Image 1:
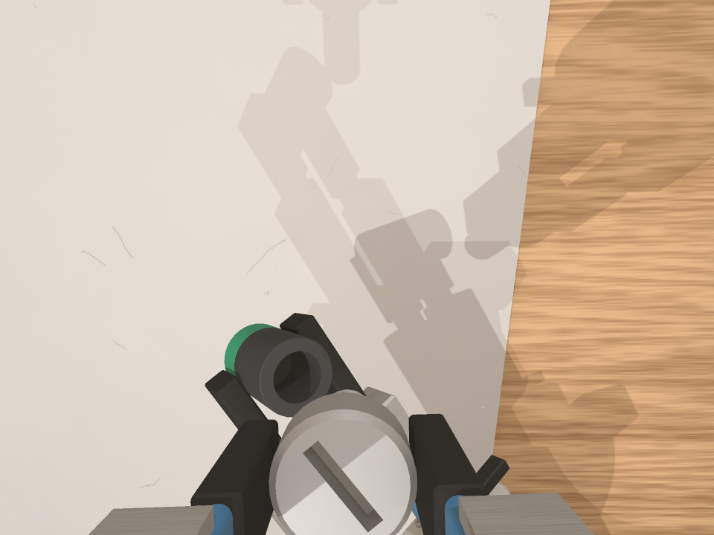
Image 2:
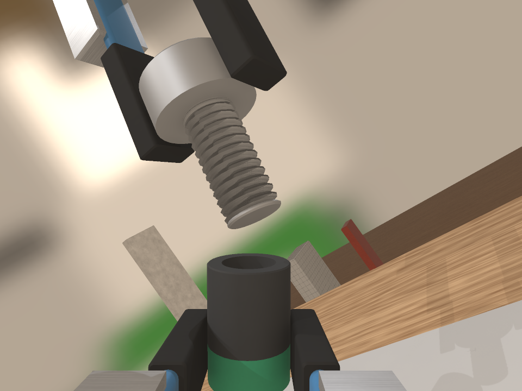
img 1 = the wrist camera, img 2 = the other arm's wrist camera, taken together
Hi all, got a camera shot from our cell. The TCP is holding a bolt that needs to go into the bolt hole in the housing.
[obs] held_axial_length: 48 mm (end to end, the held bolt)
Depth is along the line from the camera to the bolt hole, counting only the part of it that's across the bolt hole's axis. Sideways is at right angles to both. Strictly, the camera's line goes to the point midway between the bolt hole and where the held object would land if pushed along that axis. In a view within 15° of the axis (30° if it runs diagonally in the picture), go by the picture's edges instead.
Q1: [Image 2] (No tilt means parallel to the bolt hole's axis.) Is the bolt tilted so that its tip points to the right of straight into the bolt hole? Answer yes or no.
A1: yes
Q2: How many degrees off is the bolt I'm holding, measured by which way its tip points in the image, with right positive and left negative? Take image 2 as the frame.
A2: 24°
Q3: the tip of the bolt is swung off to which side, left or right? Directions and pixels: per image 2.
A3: right
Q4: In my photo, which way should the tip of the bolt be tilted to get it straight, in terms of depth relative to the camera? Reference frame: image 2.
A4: Away from the camera
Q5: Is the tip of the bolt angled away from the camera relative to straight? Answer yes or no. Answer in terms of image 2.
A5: no
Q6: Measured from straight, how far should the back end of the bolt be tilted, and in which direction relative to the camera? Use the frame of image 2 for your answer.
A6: 20°, toward the camera
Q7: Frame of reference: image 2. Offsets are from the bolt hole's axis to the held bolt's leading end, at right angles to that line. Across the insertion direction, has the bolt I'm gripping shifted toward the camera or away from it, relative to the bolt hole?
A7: It has shifted toward the camera.
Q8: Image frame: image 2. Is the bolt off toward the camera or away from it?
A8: toward
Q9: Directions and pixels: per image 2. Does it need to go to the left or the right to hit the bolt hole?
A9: left
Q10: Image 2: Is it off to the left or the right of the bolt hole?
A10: right
